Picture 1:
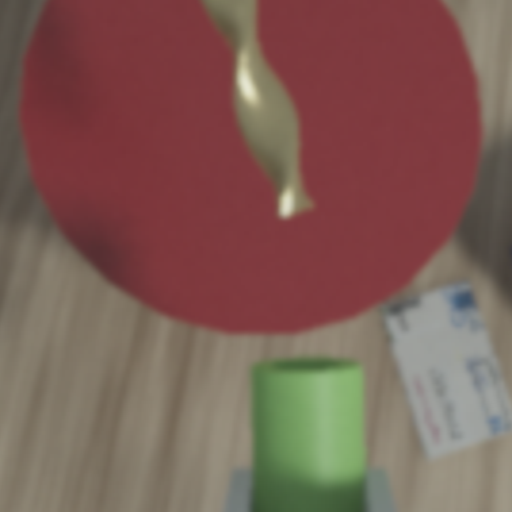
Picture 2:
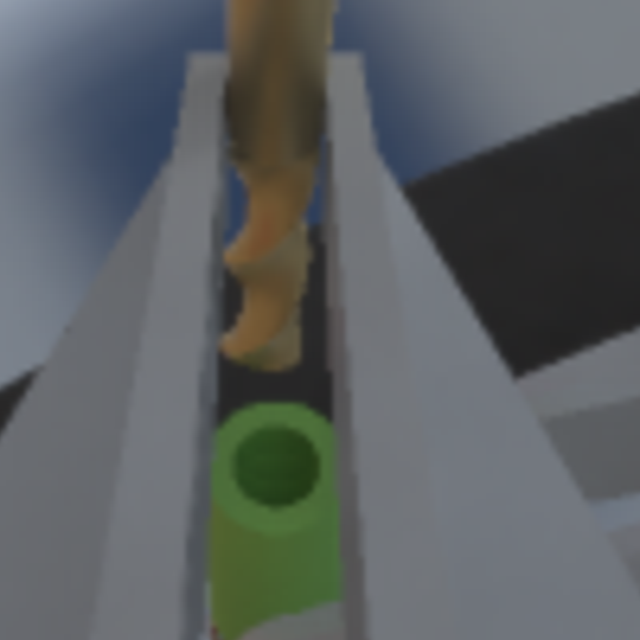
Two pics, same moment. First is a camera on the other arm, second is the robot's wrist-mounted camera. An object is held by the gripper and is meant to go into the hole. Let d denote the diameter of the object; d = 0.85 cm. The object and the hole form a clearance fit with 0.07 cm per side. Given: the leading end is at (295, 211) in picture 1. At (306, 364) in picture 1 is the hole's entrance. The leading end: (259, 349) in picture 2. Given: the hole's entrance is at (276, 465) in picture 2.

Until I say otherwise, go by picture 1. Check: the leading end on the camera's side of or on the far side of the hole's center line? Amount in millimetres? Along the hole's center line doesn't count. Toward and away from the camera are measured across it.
Far side, 2.3 mm
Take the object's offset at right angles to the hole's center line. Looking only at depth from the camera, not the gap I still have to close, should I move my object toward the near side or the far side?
Toward the near side.
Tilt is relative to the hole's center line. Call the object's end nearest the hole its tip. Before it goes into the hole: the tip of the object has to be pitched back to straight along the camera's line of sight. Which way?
Away from the lens
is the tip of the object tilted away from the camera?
no
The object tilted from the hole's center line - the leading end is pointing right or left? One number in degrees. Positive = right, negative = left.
16.3
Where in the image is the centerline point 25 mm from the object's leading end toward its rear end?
(245, 48)
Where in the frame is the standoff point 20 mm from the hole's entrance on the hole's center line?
(303, 219)
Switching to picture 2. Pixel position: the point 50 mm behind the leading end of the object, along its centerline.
(273, 120)
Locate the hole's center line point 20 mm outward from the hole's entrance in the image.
(276, 342)
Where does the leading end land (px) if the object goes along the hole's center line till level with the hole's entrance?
(259, 480)
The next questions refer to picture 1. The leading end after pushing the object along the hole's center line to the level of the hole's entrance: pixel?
(298, 362)
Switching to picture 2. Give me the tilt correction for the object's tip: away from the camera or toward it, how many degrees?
Toward the camera, 16.6°
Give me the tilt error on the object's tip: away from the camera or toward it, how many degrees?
Away from the camera, 16.6°
